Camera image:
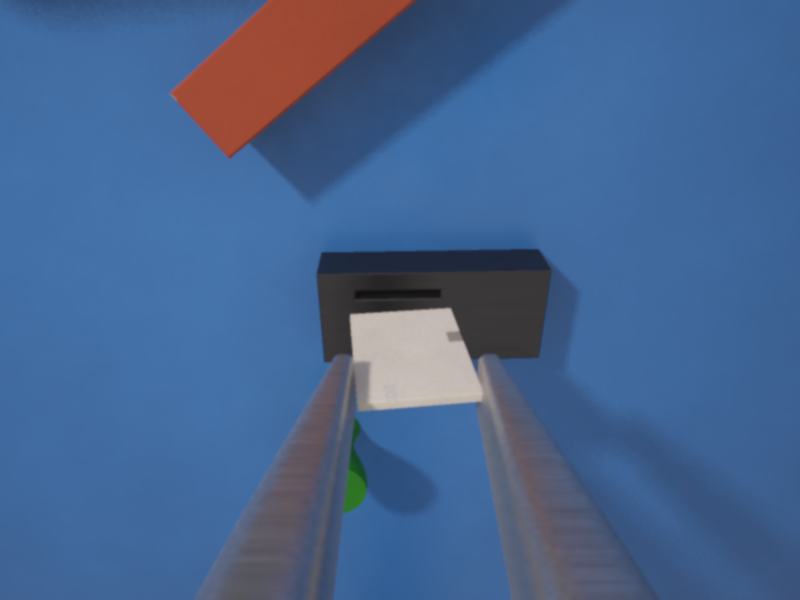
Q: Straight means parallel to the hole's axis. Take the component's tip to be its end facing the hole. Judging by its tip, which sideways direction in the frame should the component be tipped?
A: Right

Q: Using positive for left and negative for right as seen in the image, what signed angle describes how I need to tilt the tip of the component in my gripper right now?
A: -5°

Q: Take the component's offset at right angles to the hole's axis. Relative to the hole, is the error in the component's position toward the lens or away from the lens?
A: Toward the lens

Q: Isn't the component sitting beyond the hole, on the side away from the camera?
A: No
